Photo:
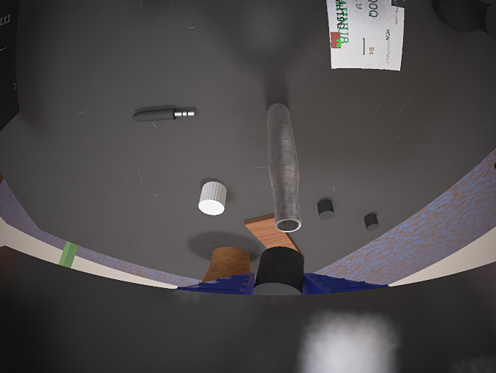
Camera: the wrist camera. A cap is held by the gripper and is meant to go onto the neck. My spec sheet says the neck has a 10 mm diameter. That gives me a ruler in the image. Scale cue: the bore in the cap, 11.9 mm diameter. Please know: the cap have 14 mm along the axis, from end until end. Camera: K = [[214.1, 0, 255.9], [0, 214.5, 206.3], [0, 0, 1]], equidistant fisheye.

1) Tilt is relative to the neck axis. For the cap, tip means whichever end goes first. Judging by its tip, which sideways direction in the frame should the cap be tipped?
Left
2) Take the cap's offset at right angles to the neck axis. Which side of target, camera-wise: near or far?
Far.
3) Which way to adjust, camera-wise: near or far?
Near.
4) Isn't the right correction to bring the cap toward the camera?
Yes
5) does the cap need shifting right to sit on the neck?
yes
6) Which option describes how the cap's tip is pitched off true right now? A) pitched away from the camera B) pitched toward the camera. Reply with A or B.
A
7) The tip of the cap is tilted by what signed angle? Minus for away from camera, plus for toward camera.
-15°
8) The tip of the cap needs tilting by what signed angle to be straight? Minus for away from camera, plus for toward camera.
+15°
